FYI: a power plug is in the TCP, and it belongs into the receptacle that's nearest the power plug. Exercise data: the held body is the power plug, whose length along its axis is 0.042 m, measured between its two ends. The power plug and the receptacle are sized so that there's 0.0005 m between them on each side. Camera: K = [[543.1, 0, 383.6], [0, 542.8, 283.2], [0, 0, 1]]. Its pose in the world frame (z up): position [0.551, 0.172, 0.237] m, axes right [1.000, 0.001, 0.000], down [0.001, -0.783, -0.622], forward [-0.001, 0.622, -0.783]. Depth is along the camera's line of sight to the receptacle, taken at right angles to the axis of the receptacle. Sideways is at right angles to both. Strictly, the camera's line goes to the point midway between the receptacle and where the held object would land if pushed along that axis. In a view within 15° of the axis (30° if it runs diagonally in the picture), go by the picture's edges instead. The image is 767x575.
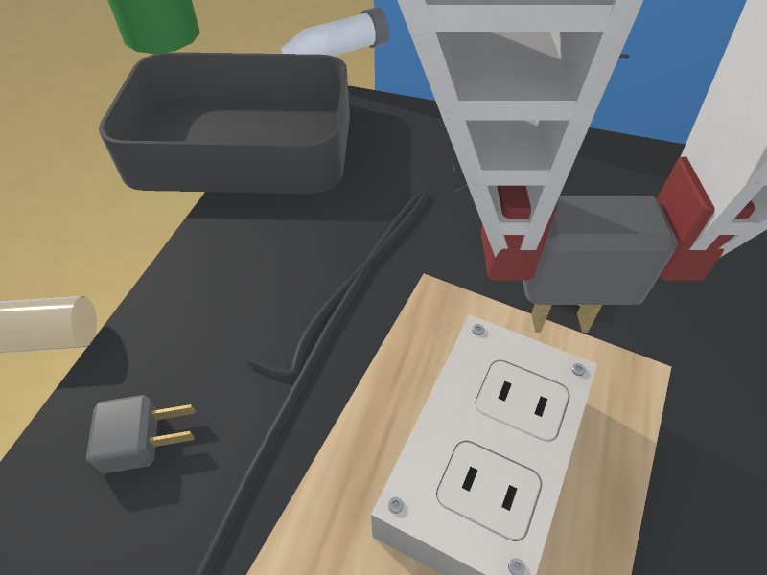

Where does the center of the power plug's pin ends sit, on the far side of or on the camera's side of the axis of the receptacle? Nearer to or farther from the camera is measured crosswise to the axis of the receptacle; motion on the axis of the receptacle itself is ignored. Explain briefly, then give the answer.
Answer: Tip at (558, 323), receptacle at (522, 398)
Gap along the axis ≈ 44.5 mm
Pushed straight in, it lands at (525, 397)
Its miss has a component of 2.1 px away from the camera
Scale that way ≈ 2.57 px/mm
Offset = 2.1 / 2.57 = 0.8 mm
=> Far side
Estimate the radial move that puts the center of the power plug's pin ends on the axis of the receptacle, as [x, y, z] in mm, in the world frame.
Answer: [-1.0, -0.3, 0.0]
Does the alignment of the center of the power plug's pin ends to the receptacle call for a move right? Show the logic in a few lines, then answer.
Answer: Tip at (558, 323), receptacle at (522, 398)
Gap along the axis ≈ 44.5 mm
Pushed straight in, it lands at (525, 397)
Its miss has a component of 2.3 px right
Scale that way ≈ 3.1 px/mm
Offset = 2.3 / 3.1 = 0.7 mm
=> No
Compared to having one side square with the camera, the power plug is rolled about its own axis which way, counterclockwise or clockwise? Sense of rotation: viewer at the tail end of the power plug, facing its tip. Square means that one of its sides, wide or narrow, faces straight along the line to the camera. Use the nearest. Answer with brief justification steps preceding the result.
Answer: Across its tip, its midline runs from (532, 323) to (584, 323)
Square to the camera, that would run from (534, 313) to (584, 334)
So it's rolled about 30° counterclockwise
=> Counterclockwise
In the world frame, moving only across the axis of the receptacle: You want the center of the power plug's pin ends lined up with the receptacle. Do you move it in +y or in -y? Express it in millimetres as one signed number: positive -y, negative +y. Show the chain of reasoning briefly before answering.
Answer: Move right ≈ -0.7 mm, along [0.87, -0.49, 0.00]
Move away from the camera ≈ -0.8 mm, along [0.49, 0.87, 0.00]
y: -0.7 × -0.49 + -0.8 × 0.87 = -0.4 mm
=> 0.4
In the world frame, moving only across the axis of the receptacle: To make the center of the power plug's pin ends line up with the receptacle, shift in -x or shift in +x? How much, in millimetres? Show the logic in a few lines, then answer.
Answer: Move right ≈ -0.7 mm, along [0.87, -0.49, 0.00]
Move away from the camera ≈ -0.8 mm, along [0.49, 0.87, 0.00]
x: -0.7 × 0.87 + -0.8 × 0.49 = -1.0 mm
=> 1.0 mm -x
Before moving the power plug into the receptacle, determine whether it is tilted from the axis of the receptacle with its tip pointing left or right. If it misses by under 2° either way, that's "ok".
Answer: ok
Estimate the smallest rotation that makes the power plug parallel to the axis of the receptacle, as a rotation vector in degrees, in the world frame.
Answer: [0, 0, 0]
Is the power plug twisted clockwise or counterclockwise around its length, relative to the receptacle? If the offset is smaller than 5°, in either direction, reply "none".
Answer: Counterclockwise
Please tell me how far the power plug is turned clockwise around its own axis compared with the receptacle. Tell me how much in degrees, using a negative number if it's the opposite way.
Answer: -27
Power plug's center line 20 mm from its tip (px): (579, 277)
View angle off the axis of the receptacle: 30°
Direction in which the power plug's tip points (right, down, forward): [0.00, 0.62, 0.78]
